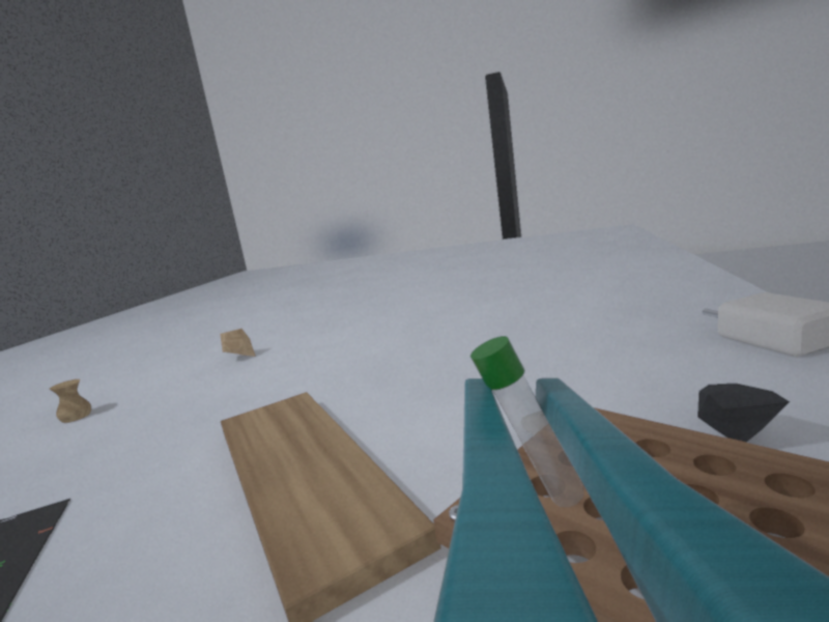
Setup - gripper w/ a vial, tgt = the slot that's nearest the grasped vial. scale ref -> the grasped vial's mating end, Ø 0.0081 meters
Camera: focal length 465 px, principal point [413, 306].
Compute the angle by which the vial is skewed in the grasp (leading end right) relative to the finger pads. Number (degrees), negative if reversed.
29

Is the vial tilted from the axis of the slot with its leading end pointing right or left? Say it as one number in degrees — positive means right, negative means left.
20

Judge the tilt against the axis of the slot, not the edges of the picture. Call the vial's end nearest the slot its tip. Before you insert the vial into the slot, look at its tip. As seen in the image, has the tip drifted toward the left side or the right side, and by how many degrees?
The right side, 20 degrees
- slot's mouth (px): [573, 545]
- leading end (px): [569, 496]
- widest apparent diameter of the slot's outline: 46 px
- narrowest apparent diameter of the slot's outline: 31 px
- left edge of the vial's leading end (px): [555, 499]
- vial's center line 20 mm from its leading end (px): [533, 430]
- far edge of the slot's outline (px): [572, 530]
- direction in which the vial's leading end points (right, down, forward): [0.48, 0.86, 0.18]
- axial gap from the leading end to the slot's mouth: 14.3 mm
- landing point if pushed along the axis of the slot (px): [573, 545]
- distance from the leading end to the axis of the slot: 0.2 mm
